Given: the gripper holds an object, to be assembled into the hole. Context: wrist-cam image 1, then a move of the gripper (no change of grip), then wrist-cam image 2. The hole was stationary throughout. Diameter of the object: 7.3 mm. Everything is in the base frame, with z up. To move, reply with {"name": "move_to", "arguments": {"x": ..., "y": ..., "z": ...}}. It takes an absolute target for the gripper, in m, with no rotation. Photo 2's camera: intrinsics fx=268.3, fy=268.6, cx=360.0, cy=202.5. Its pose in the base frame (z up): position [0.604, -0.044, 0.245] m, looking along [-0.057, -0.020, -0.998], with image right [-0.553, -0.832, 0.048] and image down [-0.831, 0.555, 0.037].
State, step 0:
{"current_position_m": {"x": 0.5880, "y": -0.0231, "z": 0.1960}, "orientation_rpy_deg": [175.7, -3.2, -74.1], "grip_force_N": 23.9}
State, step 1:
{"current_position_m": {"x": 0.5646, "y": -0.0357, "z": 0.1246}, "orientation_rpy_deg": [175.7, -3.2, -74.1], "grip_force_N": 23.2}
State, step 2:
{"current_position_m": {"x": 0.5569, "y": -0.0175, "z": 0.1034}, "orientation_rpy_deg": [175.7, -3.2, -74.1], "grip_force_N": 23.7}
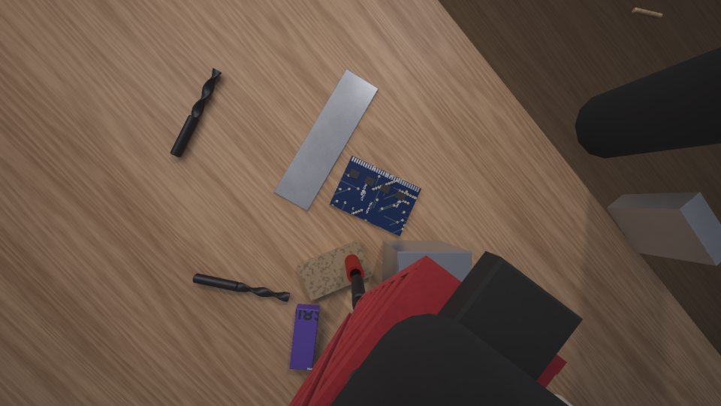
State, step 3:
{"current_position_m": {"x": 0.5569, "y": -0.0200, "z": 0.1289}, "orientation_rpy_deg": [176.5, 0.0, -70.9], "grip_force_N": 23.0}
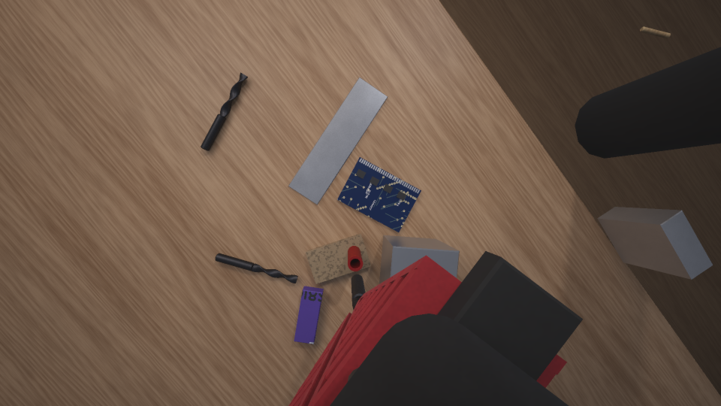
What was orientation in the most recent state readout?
[176.5, 0.0, -70.9]
